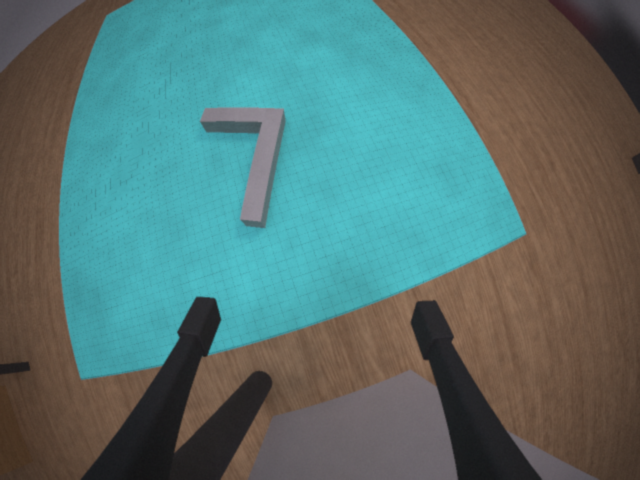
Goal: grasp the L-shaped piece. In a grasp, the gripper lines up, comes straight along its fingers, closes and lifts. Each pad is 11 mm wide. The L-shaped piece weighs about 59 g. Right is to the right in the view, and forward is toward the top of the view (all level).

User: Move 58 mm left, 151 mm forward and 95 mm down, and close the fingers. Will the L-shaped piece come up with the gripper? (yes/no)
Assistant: yes

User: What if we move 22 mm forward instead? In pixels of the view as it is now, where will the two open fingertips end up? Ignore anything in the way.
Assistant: (221, 258) and (410, 262)

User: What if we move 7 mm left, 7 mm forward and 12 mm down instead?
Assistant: (213, 294) and (388, 298)

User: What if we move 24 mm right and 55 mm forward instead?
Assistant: (277, 187) and (449, 193)

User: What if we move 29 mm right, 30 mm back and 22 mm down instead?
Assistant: (291, 370) and (448, 363)

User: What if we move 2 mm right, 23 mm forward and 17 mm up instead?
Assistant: (210, 247) and (429, 251)

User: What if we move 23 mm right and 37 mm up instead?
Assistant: (252, 316) and (511, 308)

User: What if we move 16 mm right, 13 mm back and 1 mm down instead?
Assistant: (254, 342) and (444, 339)

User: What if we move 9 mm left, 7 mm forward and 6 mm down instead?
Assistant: (205, 292) and (388, 297)
